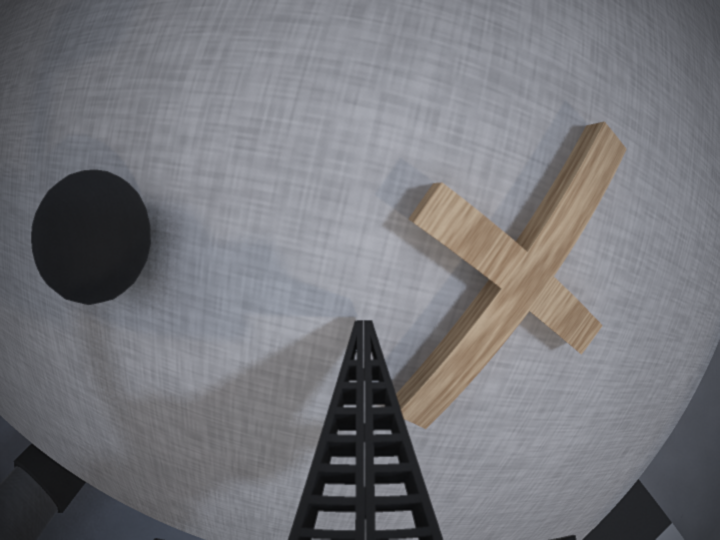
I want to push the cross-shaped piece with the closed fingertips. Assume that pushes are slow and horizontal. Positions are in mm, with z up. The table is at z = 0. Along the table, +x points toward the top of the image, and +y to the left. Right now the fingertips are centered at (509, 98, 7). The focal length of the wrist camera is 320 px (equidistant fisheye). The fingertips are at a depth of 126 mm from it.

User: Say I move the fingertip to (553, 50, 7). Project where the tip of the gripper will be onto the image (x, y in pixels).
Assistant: (488, 216)

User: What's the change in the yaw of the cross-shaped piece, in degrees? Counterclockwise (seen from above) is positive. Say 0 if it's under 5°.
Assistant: -18

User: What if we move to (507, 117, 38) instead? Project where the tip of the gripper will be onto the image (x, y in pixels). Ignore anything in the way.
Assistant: (304, 369)

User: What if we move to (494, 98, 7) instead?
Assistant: (363, 359)

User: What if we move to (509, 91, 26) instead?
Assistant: (384, 347)

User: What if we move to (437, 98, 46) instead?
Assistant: (363, 513)
